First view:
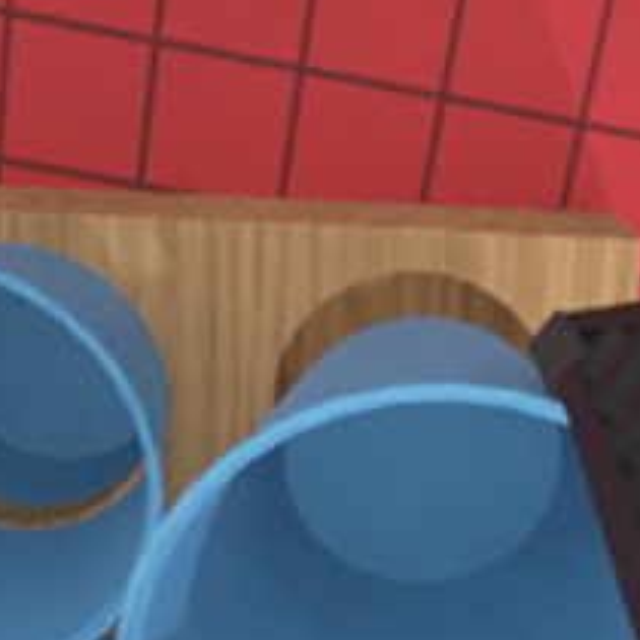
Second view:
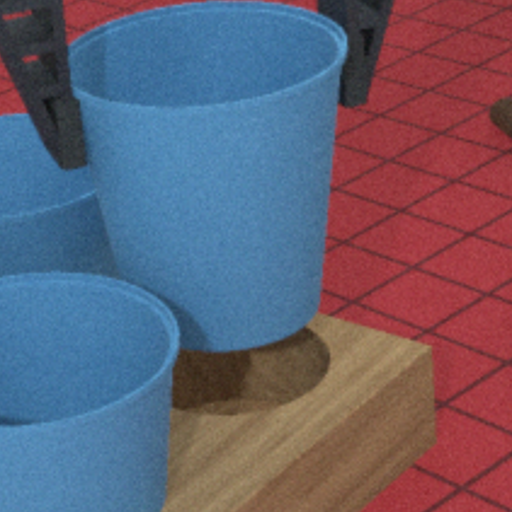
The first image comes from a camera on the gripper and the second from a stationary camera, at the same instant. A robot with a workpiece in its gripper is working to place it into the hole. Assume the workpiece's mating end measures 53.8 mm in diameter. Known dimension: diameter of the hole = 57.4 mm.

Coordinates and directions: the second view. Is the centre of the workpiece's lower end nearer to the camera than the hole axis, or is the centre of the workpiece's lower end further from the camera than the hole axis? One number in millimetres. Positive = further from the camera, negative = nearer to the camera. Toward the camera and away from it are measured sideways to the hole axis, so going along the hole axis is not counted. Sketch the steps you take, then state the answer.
The second view: leading end at (223, 302), hole at (229, 361)
The first view: leading end at (422, 456), hole at (412, 408)
Let g be the gap along the axis, d the offset away from the second view's camera, and s the offset to the right in the second view
s ≈ -0.1 mm
In the second view it looks 16.7 mm out along the axis: 0.86 g + 0.52 d = 16.7
In the first view it looks 9.0 mm out along the axis: 0.32 g - 0.79 d - 0.53 s = 9.0
Solving: g = 21.1 mm, d = -2.8 mm
Answer: -2.8
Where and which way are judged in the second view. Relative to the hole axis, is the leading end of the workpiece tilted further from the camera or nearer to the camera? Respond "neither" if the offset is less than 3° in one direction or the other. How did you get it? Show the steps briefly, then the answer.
If it were straight, the workpiece would be seen about 61° from end-on
It's seen about 61° from end-on
Its tail end leans 61 - 61 = 0°
Answer: neither
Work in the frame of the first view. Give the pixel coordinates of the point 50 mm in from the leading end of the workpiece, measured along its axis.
(431, 581)
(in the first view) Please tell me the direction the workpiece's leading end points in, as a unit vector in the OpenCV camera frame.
[-0.03, -0.30, 0.95]
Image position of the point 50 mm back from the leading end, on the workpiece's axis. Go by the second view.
(209, 144)
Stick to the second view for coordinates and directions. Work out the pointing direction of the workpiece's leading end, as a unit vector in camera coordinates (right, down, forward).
[0.15, 0.92, 0.37]
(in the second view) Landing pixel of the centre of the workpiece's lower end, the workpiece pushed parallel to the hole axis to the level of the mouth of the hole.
(229, 366)
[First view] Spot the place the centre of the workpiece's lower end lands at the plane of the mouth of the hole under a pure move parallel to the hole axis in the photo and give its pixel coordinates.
(420, 418)
